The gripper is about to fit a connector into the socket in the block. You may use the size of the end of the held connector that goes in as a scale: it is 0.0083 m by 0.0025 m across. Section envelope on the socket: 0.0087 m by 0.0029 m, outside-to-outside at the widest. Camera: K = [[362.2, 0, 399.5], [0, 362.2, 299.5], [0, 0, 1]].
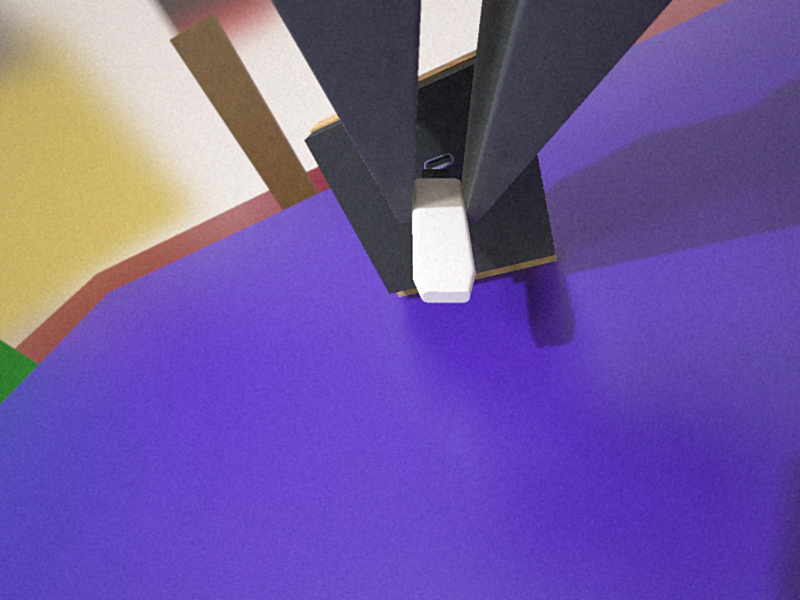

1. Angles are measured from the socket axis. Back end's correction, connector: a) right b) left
b
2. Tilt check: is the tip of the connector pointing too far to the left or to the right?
left
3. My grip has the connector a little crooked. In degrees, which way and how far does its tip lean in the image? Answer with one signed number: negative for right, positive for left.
8.2°
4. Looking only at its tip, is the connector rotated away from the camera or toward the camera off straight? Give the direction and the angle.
Toward the camera, 9.7°
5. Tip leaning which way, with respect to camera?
Toward the camera.
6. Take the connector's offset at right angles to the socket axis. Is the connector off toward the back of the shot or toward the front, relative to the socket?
Toward the back
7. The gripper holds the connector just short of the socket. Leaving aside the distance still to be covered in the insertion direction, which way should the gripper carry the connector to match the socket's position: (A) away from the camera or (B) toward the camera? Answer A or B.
B
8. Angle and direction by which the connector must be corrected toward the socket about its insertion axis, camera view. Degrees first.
23.9° counterclockwise
